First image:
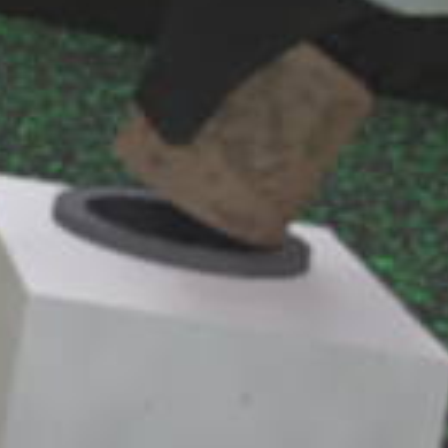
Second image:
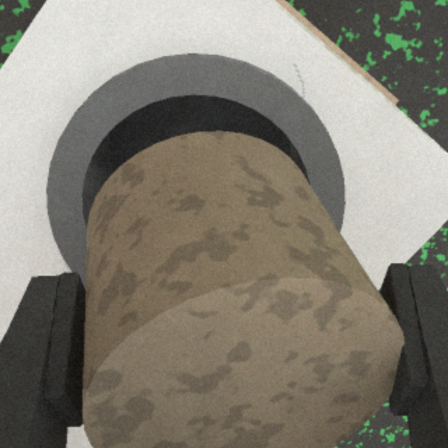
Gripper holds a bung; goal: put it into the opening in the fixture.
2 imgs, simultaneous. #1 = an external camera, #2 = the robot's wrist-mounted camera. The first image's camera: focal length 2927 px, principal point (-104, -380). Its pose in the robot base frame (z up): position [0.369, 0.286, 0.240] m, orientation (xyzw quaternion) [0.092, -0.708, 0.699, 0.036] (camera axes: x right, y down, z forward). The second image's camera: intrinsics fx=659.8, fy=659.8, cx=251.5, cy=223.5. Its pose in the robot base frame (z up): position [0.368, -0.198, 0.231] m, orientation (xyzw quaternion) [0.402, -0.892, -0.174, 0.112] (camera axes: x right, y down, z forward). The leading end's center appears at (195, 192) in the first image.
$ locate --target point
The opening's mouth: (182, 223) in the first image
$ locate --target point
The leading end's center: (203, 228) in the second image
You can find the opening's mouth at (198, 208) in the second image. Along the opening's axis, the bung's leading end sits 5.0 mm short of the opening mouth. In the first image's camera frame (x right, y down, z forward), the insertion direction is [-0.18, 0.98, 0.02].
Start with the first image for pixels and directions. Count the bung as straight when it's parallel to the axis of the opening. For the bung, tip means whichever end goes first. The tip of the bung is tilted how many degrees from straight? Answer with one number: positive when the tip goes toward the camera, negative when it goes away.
-2°

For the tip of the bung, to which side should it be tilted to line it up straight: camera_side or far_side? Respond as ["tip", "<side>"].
["tip", "camera_side"]

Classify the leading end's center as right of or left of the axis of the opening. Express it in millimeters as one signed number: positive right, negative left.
+1.1

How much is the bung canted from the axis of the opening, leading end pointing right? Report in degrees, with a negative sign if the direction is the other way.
-19
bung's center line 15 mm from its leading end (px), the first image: (243, 111)
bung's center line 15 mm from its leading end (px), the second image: (226, 311)
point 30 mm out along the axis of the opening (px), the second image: (193, 326)
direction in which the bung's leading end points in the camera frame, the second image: [-0.24, -0.63, 0.74]
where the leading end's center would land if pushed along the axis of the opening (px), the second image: (203, 213)
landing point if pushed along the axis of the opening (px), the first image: (189, 224)

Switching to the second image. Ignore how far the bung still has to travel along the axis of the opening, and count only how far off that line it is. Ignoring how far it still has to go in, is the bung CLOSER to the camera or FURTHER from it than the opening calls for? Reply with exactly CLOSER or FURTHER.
FURTHER
